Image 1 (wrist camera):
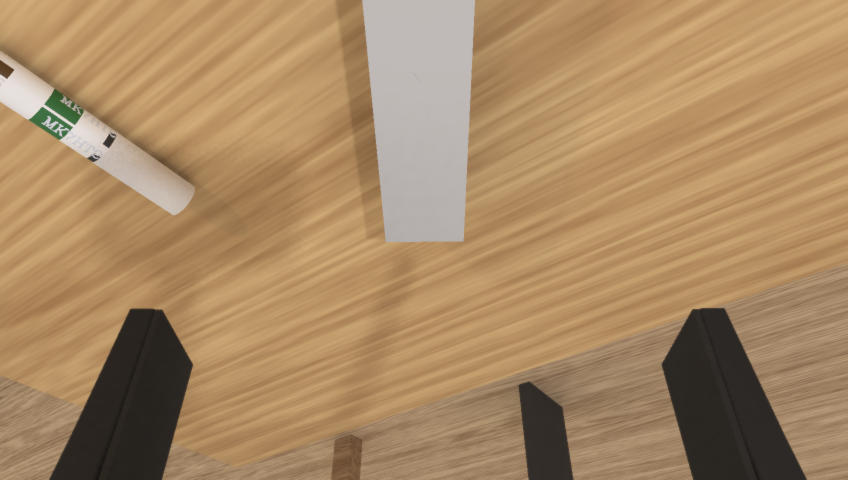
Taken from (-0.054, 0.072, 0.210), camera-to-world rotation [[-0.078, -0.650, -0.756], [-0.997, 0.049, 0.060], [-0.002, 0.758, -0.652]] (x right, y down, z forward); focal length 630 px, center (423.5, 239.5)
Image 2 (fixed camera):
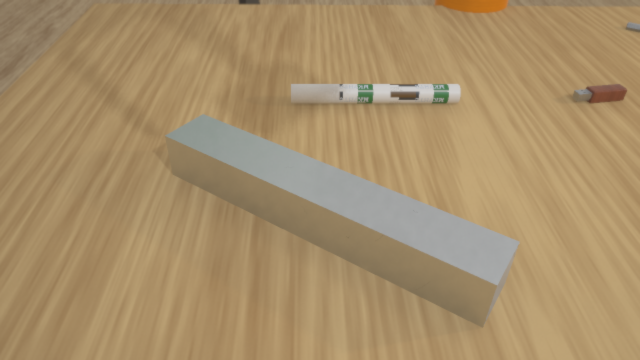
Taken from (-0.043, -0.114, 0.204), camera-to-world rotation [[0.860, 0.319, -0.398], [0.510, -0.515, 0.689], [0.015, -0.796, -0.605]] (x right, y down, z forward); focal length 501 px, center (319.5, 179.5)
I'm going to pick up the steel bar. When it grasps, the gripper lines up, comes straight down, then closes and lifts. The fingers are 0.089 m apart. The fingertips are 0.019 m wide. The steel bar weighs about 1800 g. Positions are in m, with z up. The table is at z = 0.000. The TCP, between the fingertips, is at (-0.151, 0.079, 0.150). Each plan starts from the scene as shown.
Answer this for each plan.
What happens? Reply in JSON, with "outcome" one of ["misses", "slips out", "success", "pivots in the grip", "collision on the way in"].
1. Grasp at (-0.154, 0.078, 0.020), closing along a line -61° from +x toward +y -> {"outcome": "slips out"}
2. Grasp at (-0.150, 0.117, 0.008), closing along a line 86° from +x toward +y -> {"outcome": "collision on the way in"}
